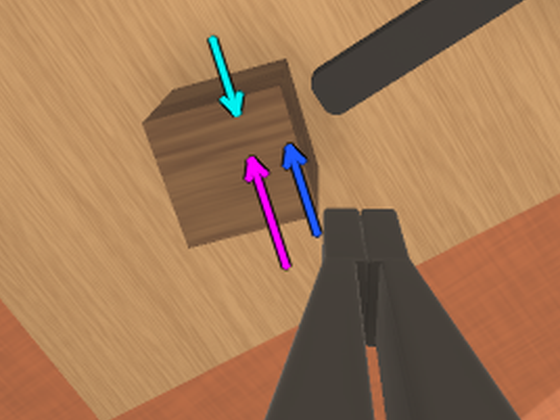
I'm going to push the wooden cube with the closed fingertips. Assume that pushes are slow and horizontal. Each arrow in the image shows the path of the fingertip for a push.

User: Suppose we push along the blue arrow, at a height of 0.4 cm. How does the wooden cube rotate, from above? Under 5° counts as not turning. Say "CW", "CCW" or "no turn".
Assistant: CCW
